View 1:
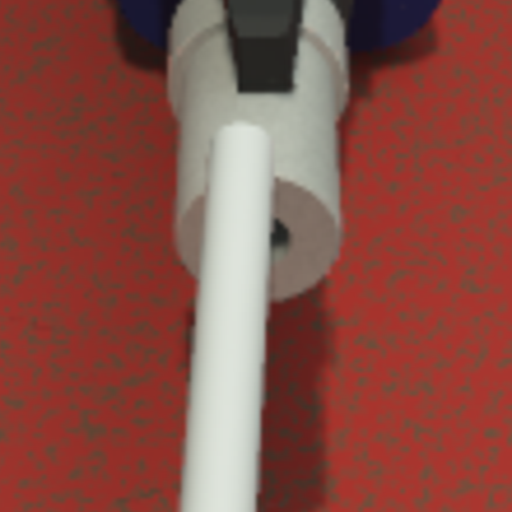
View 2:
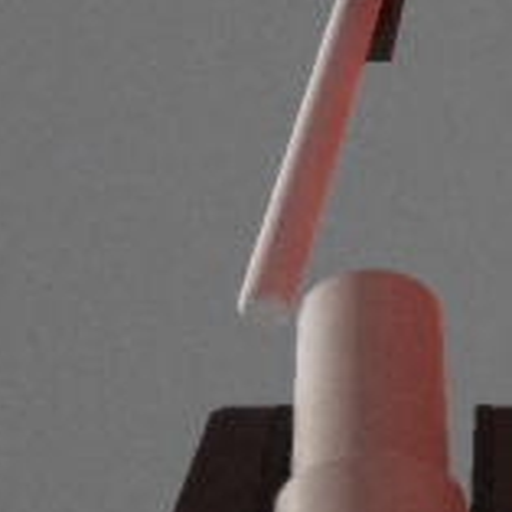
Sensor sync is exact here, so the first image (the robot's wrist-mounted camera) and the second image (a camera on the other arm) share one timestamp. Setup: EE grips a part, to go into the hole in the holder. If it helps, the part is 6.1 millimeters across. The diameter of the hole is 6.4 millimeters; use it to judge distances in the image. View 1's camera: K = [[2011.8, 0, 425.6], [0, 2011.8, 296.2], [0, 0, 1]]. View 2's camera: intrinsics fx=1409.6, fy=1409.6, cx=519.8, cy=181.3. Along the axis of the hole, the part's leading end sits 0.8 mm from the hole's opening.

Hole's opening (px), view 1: [258, 240]
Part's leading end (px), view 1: [242, 142]
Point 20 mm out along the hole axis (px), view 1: [258, 379]
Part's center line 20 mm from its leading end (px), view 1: [231, 312]
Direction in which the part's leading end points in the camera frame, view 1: [-0.01, -0.77, 0.63]
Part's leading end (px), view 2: [263, 313]
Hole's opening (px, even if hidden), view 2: [370, 315]
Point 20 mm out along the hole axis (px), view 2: [370, 195]
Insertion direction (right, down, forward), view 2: [0.08, 0.68, -0.73]
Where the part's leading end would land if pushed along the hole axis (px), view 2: [262, 319]
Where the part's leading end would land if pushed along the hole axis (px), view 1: [242, 136]

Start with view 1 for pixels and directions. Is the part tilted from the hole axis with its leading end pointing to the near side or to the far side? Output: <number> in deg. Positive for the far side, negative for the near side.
-11

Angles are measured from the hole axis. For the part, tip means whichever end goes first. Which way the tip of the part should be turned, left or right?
It should be turned to the left.

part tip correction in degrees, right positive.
-3

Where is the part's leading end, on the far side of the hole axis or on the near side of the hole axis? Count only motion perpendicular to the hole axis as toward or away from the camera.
Near side
